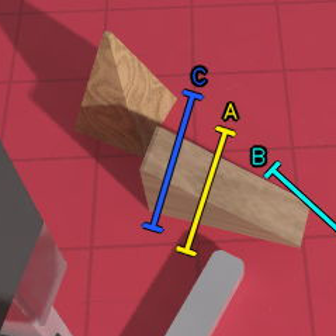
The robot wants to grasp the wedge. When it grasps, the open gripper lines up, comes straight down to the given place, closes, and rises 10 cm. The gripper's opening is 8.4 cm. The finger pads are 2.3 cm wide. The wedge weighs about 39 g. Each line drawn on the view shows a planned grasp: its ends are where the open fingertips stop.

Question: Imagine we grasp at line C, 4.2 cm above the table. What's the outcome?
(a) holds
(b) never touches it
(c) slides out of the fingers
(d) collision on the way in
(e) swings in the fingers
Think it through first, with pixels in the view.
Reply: Open fingertips: (152, 227) and (192, 94)
Way in: clear.
The fingers overlap it by 0.7 cm from their tips.
Width at the pads: 2.8 cm
Once gripped, the pads press on it about 5° from head-on.
Weight: about 39 g
Center of mass: (207, 189), 2.3 cm horizontally from the middle of where it's gripped
The pads can hold that.
Answer: a
